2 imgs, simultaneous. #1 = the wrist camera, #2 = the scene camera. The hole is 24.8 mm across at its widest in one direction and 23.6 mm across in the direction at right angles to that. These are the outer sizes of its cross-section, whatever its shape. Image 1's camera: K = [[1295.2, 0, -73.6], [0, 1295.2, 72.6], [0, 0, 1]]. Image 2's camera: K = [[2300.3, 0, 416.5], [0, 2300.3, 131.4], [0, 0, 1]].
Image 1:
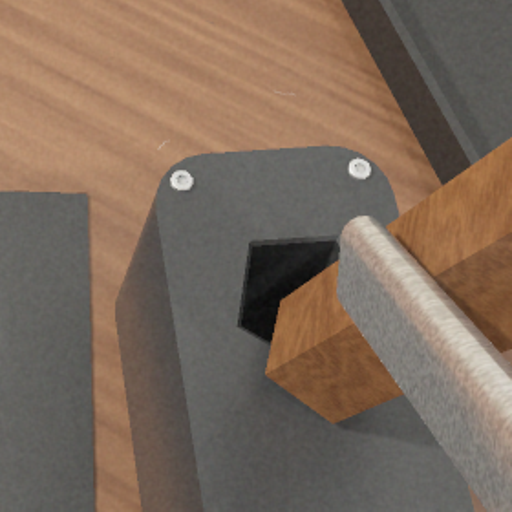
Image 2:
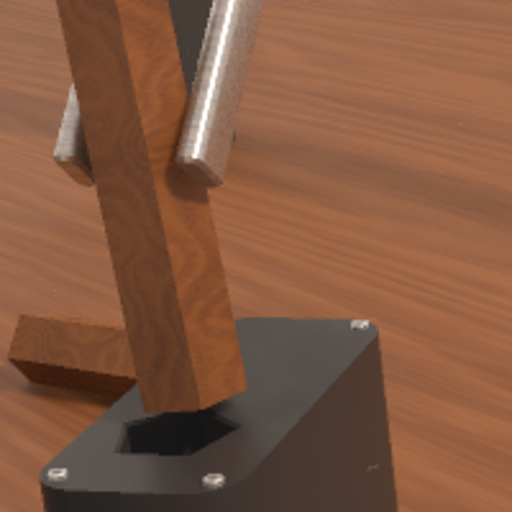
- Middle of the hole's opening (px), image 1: [307, 298]
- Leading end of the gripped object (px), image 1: [324, 355]
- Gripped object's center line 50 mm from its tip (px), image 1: [465, 277]
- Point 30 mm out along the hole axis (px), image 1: [354, 238]
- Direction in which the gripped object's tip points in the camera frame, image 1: [-0.10, 0.41, 0.91]
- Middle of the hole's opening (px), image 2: [174, 432]
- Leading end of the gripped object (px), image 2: [194, 397]
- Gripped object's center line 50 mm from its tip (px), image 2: [144, 163]
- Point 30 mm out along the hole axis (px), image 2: [155, 292]
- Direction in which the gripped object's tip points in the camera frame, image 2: [0.19, 0.97, 0.15]
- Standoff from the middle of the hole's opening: 3 mm
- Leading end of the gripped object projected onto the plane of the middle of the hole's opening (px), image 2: [195, 411]
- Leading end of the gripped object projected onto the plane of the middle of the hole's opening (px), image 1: [319, 360]

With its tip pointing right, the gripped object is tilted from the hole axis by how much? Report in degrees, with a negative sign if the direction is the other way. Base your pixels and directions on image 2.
4

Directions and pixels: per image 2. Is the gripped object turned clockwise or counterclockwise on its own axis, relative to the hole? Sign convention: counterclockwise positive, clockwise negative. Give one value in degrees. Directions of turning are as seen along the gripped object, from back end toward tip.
-4

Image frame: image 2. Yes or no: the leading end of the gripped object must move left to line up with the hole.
Yes

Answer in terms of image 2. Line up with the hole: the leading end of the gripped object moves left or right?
Left

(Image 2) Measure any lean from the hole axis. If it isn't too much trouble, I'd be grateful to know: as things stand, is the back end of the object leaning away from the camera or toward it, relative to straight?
Away

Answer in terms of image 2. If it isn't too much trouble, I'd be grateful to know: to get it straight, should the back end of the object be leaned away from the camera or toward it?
Toward

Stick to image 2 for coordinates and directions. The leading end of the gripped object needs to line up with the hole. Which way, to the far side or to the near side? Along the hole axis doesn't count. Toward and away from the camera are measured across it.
Near side

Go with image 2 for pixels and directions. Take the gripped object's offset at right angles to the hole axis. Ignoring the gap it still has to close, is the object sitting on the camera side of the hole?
No

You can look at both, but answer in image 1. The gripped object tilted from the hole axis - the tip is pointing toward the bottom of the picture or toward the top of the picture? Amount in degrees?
Up, 3°

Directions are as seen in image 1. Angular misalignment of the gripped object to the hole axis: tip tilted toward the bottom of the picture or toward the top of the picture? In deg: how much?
Up, 3°

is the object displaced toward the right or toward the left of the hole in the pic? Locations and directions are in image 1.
toward the right

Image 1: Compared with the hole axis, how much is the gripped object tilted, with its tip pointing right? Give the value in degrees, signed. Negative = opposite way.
-7

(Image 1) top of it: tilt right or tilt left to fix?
left
